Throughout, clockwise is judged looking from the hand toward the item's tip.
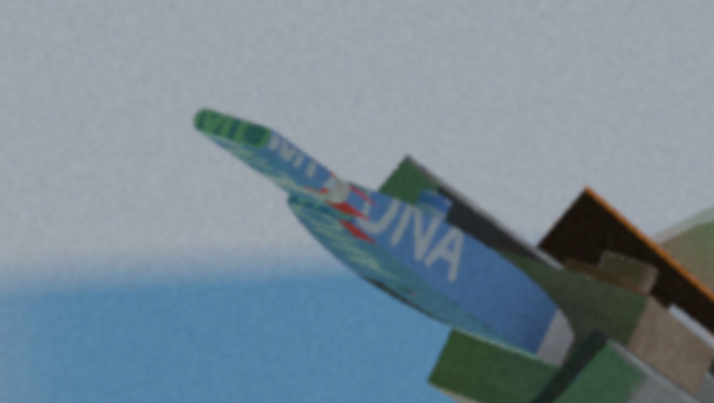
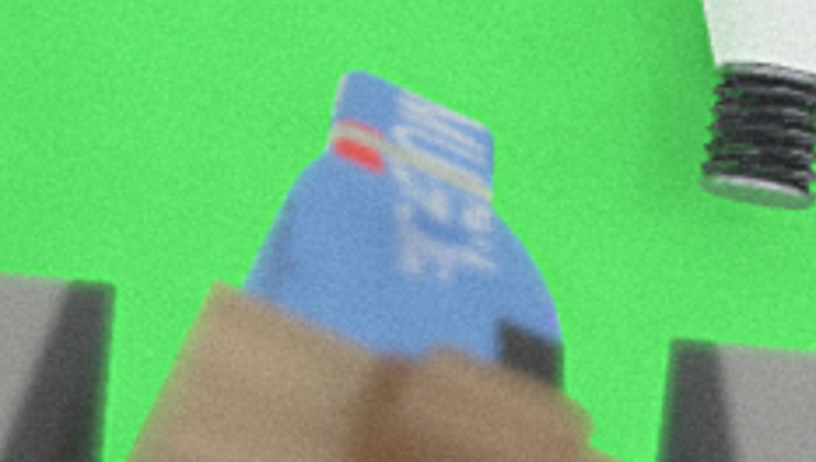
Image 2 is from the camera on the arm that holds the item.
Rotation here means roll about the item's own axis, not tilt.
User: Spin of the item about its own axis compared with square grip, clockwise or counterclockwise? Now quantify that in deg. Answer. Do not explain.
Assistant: 20° clockwise
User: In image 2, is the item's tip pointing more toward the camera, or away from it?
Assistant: away
